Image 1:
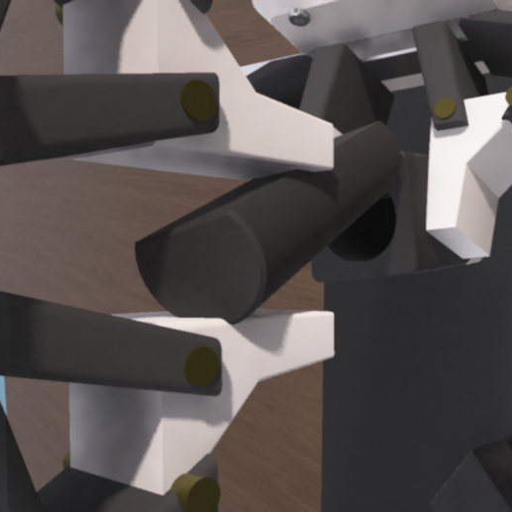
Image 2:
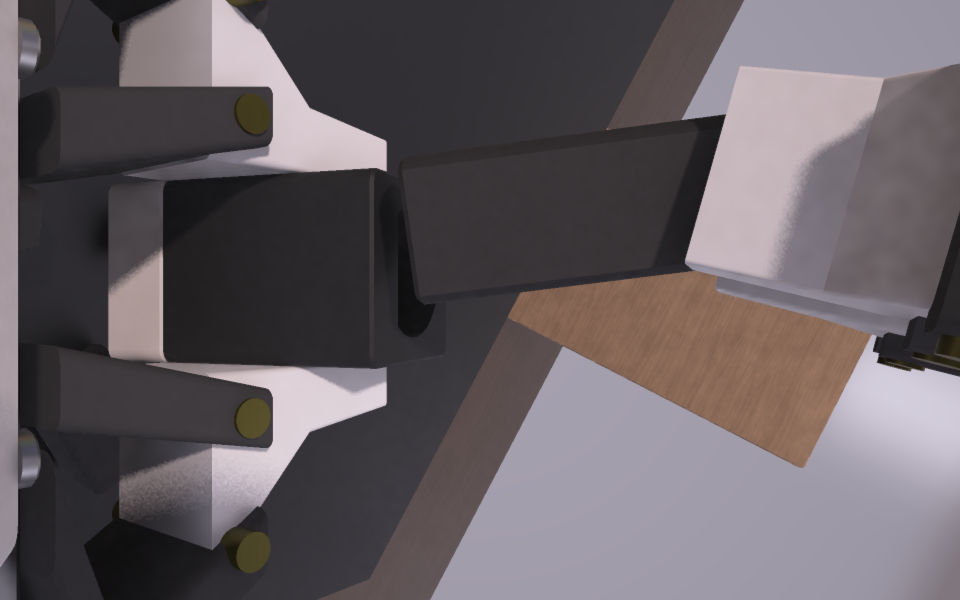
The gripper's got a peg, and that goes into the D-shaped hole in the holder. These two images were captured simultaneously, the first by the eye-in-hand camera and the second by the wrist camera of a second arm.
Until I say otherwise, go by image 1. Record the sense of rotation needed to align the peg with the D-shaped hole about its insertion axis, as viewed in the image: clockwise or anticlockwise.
clockwise
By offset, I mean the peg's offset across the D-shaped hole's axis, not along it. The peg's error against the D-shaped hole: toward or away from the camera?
Toward
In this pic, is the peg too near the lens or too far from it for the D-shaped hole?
Too near
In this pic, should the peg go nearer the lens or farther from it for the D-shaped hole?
Farther
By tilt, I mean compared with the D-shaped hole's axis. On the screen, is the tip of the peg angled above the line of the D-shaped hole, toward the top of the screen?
Yes
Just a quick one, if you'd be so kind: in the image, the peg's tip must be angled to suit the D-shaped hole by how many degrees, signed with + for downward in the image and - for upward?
+15.1°
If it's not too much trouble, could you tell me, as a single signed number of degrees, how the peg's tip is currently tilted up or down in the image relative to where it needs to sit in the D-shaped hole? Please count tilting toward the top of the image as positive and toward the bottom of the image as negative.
+15.1°
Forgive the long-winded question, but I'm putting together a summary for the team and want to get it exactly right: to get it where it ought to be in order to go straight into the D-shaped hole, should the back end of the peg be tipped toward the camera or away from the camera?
Away
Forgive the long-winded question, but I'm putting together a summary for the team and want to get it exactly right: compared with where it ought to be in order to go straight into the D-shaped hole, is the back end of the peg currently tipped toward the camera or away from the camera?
Toward
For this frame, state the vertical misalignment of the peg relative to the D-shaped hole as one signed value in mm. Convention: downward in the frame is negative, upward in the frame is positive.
+11.9 mm
